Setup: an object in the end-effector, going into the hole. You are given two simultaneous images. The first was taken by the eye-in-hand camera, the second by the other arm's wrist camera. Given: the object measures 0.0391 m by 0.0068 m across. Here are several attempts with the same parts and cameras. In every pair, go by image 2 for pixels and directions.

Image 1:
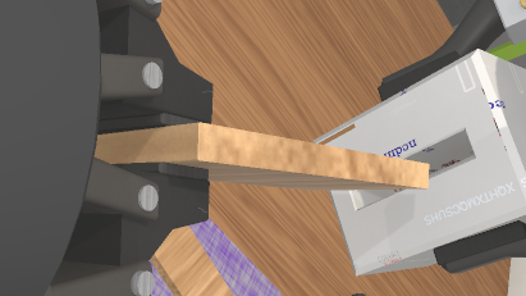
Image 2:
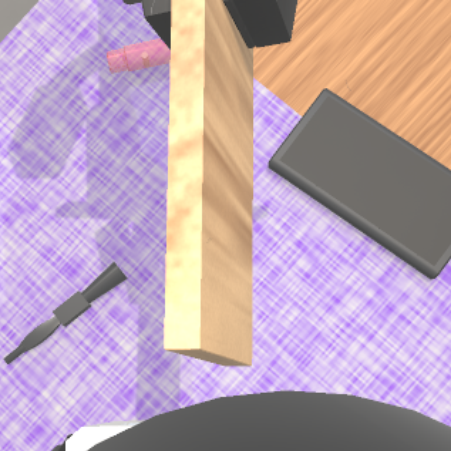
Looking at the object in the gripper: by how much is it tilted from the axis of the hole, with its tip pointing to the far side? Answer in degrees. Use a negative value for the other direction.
0

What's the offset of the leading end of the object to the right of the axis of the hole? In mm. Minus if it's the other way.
-0.4

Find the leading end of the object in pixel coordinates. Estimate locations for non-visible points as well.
(214, 359)

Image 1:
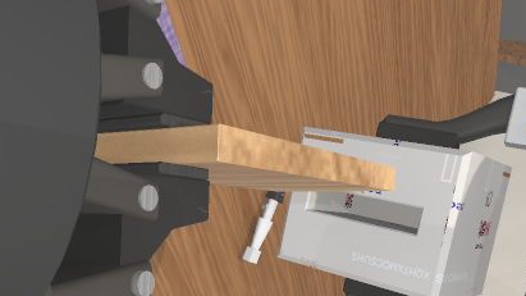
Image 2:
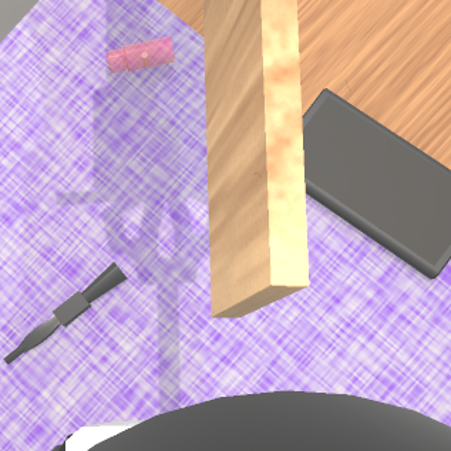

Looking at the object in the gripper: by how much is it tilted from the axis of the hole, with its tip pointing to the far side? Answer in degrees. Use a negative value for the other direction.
1

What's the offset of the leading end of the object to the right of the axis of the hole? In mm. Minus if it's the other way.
7.7

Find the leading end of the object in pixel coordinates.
(252, 304)

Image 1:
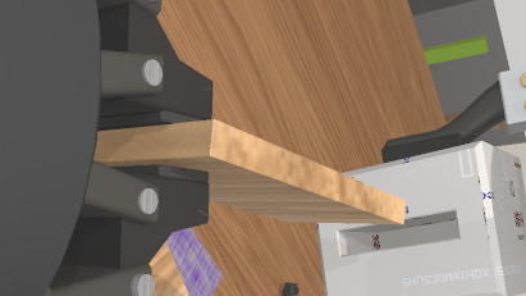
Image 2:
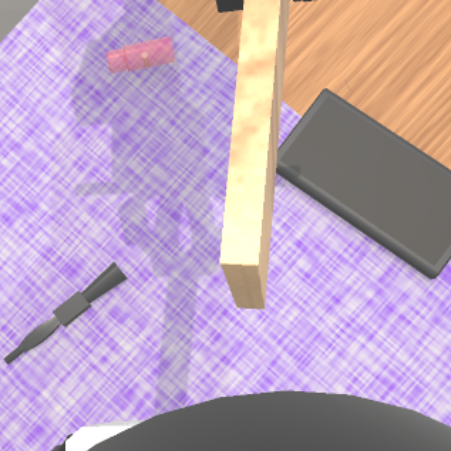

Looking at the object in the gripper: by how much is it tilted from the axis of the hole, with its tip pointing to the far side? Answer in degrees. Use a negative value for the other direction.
-1

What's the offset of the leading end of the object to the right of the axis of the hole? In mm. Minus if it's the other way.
6.4

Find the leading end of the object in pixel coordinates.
(245, 290)
